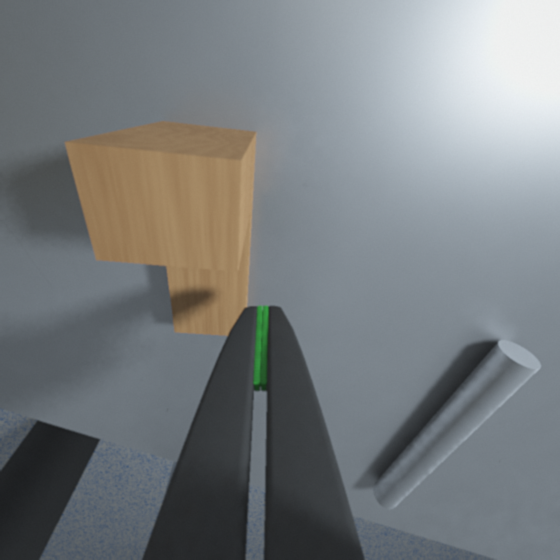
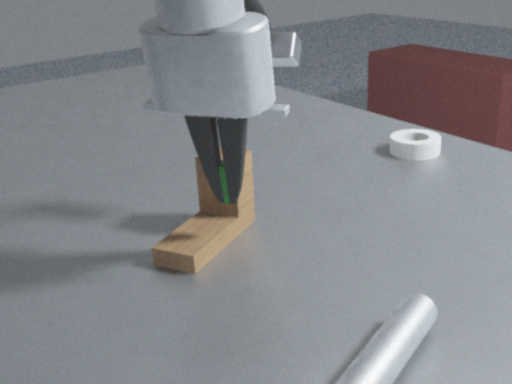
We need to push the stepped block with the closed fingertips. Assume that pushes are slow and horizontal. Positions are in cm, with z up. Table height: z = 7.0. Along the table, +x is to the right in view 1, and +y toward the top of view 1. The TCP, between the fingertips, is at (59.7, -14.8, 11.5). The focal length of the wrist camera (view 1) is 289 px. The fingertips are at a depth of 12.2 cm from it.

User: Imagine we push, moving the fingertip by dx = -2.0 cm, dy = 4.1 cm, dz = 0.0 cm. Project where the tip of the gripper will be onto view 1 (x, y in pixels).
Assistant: (202, 215)

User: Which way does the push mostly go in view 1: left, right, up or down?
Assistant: up

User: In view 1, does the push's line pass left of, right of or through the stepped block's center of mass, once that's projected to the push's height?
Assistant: Right of it

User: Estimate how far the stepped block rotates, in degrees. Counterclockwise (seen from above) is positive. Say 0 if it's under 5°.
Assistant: 9

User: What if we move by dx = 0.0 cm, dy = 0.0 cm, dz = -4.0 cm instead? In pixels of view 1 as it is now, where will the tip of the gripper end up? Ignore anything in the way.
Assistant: (265, 263)

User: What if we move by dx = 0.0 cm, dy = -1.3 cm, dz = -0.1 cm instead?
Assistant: (264, 330)
